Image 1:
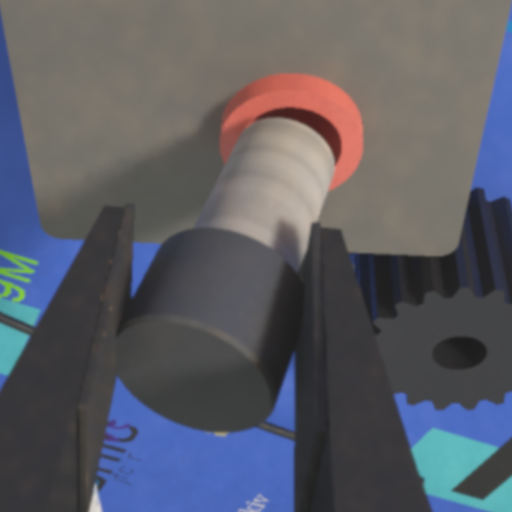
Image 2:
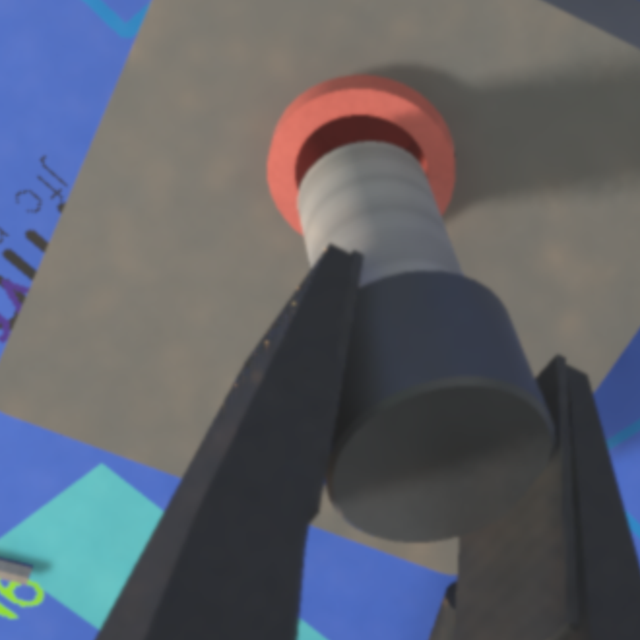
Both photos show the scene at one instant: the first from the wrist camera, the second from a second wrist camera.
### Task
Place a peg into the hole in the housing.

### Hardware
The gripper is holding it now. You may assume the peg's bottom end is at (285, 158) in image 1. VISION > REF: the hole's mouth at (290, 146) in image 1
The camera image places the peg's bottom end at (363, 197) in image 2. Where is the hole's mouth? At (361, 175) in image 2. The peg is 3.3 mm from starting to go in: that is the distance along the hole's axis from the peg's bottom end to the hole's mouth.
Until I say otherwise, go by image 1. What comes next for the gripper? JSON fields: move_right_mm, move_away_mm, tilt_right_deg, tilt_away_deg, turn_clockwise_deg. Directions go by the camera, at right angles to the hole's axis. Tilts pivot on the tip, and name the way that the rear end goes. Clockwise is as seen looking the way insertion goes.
{"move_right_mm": 0.8, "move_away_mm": 0.7, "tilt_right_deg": 14, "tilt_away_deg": 1, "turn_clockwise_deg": 0}
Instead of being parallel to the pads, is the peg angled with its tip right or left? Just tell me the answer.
Right
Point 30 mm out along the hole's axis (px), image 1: (286, 314)
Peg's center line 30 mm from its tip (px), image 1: (214, 321)
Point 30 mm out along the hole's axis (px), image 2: (344, 334)
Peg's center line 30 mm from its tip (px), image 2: (422, 395)
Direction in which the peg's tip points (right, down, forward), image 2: [-0.23, -0.57, 0.79]
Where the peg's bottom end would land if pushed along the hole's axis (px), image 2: (365, 182)
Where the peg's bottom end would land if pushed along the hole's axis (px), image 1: (285, 143)
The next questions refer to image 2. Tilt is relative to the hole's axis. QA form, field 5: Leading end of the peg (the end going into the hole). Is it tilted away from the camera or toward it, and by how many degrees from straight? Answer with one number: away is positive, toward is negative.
-6°
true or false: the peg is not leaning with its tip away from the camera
true
